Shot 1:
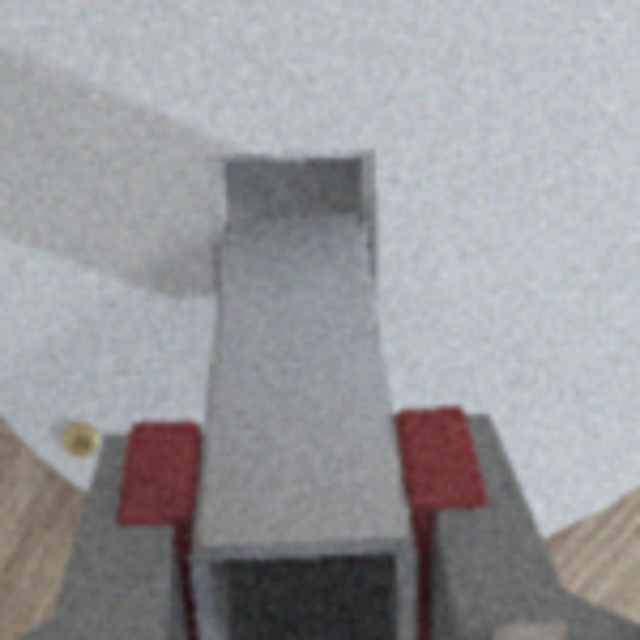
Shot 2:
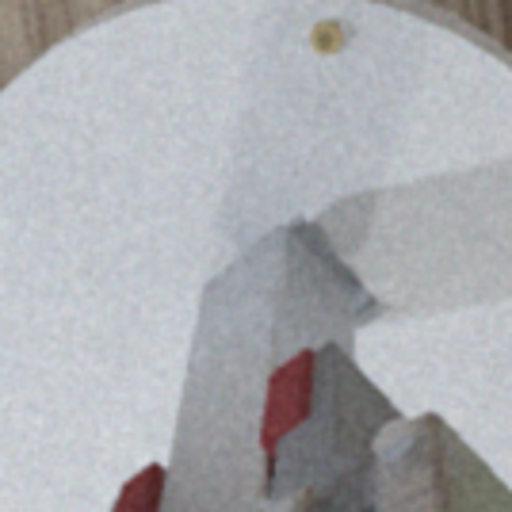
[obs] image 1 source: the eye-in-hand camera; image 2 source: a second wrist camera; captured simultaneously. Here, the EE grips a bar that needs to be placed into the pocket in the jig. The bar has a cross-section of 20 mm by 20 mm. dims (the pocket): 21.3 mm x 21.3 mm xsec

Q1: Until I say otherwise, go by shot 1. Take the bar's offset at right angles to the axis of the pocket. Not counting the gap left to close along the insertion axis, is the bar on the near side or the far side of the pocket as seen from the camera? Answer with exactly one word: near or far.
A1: far
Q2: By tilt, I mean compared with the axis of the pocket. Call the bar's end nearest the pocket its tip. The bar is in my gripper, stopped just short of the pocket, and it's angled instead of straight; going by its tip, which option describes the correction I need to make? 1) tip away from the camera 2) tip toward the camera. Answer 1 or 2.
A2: 2
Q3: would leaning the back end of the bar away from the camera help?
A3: yes
